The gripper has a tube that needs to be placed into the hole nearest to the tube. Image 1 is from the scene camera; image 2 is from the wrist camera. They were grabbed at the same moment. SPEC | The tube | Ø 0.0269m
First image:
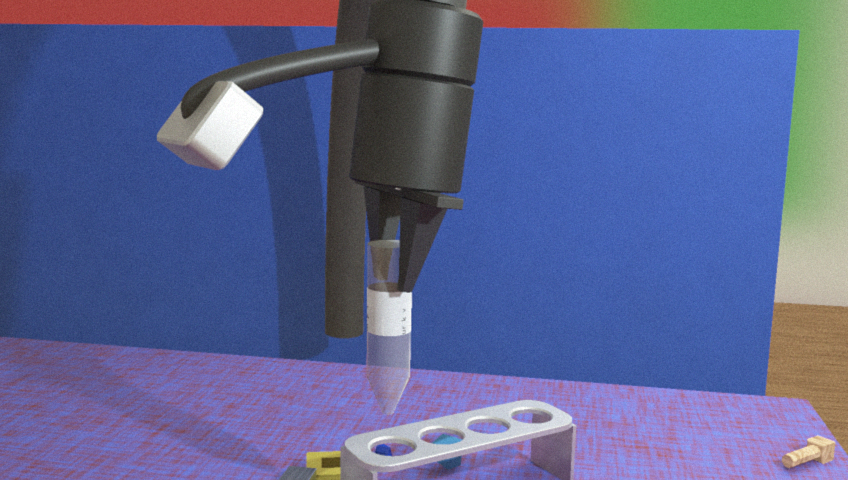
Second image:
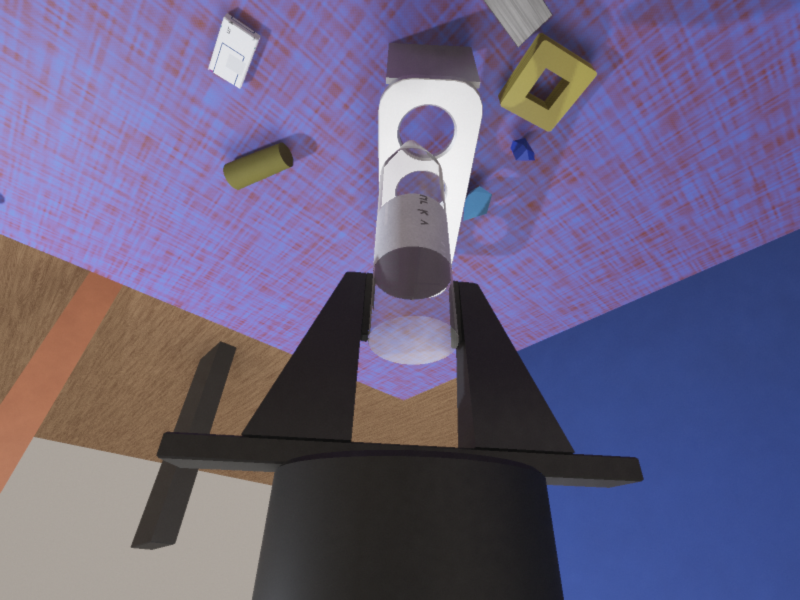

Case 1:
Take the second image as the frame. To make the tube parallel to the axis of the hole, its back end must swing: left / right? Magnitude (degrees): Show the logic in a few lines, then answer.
Tip at (411, 146)
50 mm back along its center line: (411, 216)
If it were straight, that would be at (411, 216)
The difference has a component of 0.0 px left
At about 2.58 px/mm, that's 0.0 / 2.58 = 0.0 mm
Its back end leans asin(0.0 / 50) = 0° that way
So: 0 degrees

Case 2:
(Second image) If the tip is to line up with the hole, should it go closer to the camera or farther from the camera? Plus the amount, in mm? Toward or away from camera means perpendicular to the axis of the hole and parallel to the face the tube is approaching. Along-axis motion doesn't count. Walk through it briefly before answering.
The second image: tip at (411, 146), hole at (426, 134)
The first image: tip at (387, 412), hole at (392, 445)
Let g be the gap along the axis, d the offset away from the second image's camera, and s the offset to the right in the second image
s ≈ -8.0 mm
In the second image it looks 4.6 mm out along the axis: 0.48 g + 0.87 d + 0.03 s = 4.6
In the first image it looks 20.1 mm out along the axis: 0.92 g + 0.23 d + 0.33 s = 20.1
Solving: g = 27.1 mm, d = -9.4 mm
So: farther, 9.4 mm

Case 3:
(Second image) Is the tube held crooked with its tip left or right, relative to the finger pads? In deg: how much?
0 degrees
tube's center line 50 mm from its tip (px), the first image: (388, 335)
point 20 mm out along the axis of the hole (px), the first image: (392, 416)
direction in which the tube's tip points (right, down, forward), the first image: [-0.02, 0.98, 0.18]
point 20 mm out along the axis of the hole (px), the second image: (428, 155)
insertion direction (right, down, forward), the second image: [0.01, -0.78, 0.62]
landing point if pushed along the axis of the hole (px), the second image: (410, 117)
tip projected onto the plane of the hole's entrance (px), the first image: (387, 453)
